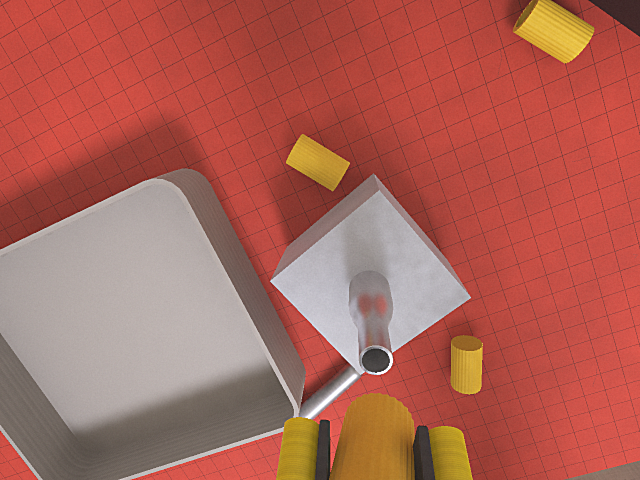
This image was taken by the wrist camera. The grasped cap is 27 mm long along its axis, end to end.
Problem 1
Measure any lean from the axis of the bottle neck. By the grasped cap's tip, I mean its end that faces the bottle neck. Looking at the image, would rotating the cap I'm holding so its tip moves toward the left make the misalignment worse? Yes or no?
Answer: No

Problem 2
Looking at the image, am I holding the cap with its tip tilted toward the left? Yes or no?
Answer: No

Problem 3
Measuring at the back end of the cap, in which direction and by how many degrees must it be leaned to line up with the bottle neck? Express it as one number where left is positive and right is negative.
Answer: -7°

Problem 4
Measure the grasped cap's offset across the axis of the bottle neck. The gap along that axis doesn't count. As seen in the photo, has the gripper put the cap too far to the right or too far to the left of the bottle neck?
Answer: It has put it too far to the left.

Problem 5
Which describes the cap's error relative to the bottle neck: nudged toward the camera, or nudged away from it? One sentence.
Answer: It's nudged toward the camera.

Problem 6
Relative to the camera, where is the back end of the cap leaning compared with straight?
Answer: Toward the camera
